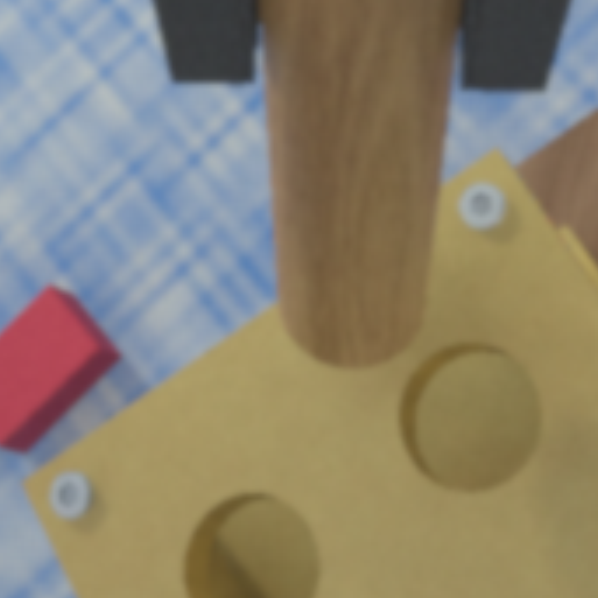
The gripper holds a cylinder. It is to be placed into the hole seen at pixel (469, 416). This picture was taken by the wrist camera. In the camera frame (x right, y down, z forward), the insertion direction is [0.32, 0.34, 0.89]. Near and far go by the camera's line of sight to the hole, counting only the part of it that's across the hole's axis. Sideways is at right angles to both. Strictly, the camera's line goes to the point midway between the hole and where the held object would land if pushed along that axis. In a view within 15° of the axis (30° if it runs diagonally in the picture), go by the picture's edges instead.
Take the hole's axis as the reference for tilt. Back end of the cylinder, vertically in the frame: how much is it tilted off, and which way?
19°, up
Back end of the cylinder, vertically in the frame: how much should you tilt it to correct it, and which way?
19°, down
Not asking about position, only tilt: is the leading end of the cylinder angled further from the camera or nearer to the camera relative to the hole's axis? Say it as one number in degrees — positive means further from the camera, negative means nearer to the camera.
9
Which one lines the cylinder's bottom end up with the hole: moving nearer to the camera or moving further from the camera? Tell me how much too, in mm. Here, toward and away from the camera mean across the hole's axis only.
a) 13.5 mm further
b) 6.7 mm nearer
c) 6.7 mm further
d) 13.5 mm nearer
d
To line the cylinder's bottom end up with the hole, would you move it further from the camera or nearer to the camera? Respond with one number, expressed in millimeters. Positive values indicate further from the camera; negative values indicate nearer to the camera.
-13.5
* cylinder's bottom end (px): [352, 296]
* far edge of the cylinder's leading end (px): [290, 258]
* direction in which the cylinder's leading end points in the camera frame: [0.01, 0.55, 0.84]
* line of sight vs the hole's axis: 15°
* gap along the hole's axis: 17.4 mm
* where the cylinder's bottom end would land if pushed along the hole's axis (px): [394, 322]
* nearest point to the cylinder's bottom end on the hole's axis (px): [431, 397]
